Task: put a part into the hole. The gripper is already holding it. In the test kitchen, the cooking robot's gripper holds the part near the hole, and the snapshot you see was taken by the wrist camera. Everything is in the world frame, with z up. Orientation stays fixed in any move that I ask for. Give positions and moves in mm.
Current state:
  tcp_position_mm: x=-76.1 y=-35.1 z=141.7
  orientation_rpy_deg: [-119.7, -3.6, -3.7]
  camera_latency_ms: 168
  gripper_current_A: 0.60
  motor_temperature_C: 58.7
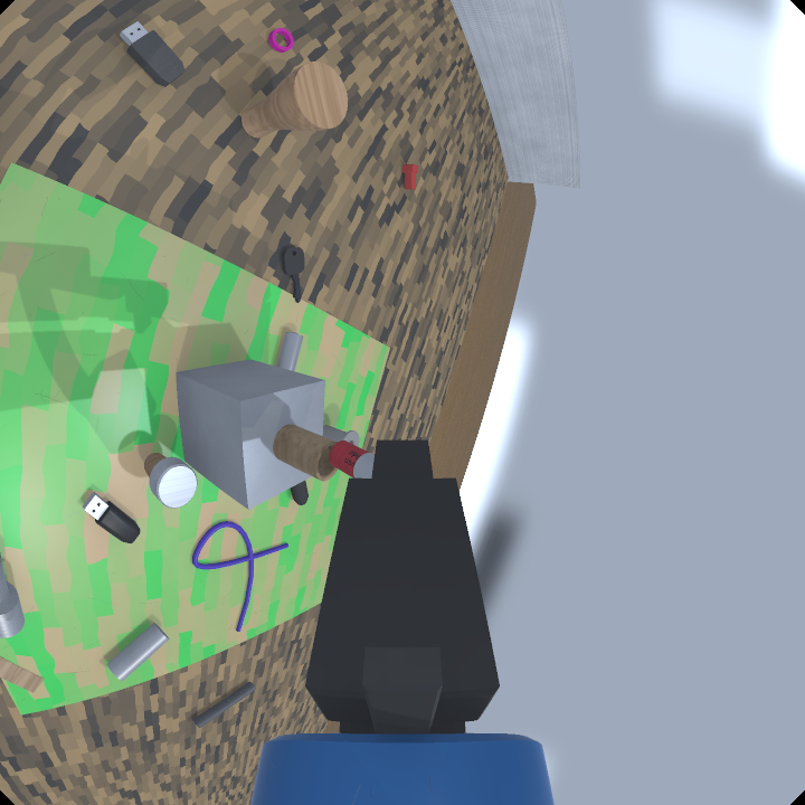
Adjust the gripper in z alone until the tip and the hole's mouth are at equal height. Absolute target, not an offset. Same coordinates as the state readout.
x=-76.1 y=-35.1 z=139.3
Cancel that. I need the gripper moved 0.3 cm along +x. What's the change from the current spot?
x=3.0 y=0.0 z=0.0
